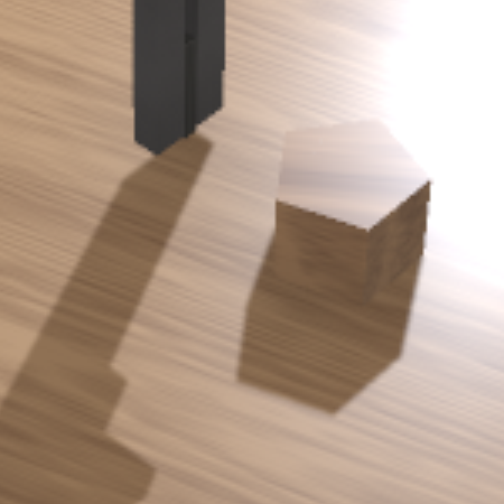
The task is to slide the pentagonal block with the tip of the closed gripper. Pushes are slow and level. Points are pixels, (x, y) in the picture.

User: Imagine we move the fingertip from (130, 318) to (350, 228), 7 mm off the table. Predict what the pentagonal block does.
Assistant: It slides along with almost no turn.
